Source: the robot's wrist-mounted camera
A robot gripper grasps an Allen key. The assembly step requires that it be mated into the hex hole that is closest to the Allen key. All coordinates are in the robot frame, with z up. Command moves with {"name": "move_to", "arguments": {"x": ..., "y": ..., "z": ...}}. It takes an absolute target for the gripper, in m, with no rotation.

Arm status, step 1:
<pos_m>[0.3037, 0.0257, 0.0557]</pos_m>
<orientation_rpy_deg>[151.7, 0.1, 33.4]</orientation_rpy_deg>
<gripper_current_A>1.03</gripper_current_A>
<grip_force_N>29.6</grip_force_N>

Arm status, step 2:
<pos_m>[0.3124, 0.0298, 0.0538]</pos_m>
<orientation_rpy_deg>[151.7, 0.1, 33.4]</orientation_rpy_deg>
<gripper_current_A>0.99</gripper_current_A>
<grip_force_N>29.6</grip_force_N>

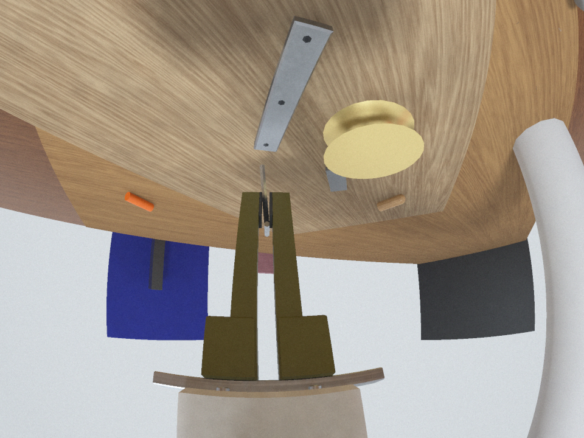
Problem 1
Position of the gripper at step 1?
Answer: [0.3037, 0.0257, 0.0557]
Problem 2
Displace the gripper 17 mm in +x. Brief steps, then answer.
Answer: Now at [0.3124, 0.0298, 0.0538]
Move by [0.0170, 0.0000, 0.0000]
x: 0.3124 + 0.0170 = 0.3294
y: 0.0298 + 0.0000 = 0.0298
z: 0.0538 + 0.0000 = 0.0538
So: {"name": "move_to", "arguments": {"x": 0.3294, "y": 0.0298, "z": 0.0538}}
